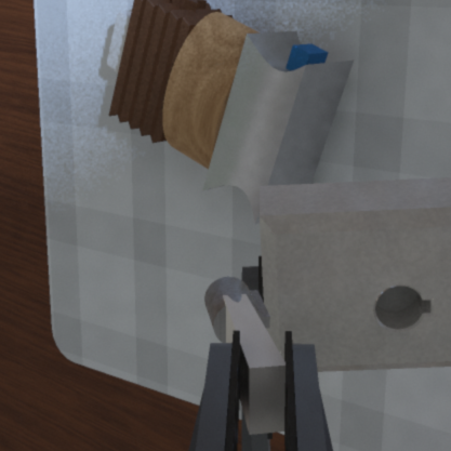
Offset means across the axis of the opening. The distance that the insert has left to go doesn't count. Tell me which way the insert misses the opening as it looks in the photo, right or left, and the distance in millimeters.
Left, 25.9 millimeters
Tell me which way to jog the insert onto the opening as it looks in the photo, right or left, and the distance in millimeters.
Right, 25.9 millimeters
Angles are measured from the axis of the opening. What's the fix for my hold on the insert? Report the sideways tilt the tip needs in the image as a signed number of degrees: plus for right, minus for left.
11°
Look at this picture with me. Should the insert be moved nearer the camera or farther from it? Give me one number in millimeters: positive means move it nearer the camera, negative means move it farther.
-6.4 mm
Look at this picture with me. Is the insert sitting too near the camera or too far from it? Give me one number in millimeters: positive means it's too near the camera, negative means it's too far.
+6.4 mm
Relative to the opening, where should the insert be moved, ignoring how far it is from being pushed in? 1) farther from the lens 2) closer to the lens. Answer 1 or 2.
1
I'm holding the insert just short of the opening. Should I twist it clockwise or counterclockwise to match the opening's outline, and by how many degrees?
Counterclockwise, 3 degrees.
